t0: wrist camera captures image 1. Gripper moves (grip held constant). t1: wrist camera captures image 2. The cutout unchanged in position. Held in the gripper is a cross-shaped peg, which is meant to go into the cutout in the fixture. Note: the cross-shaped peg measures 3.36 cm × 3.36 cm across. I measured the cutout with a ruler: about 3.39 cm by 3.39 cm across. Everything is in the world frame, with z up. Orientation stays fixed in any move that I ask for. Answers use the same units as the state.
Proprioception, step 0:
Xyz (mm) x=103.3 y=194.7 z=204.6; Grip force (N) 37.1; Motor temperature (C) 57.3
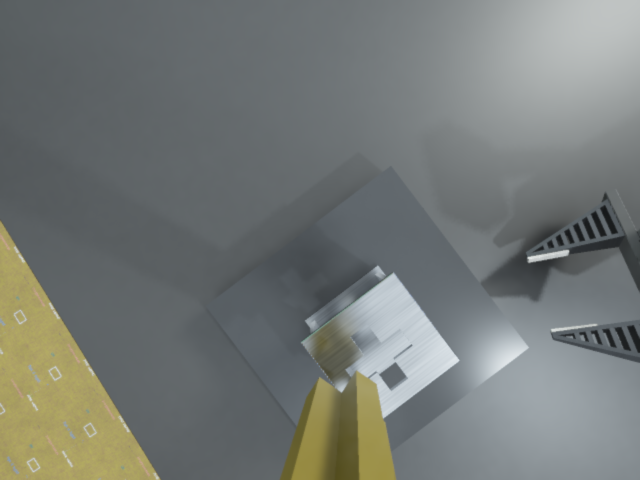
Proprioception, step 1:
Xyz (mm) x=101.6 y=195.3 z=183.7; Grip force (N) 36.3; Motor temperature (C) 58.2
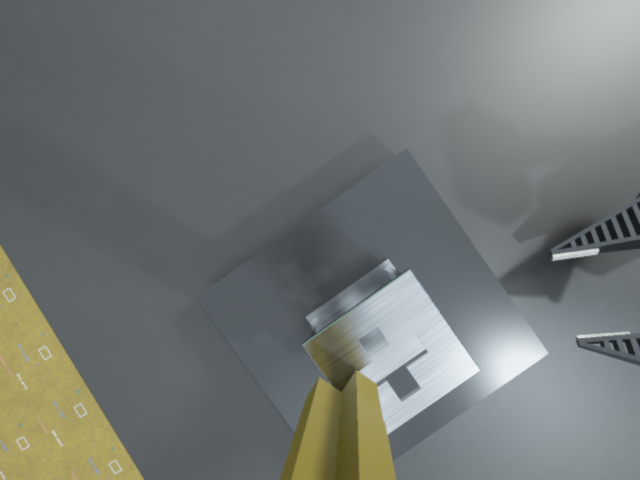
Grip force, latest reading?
36.3 N

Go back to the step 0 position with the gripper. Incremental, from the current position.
x=1.7 y=-0.6 z=20.9
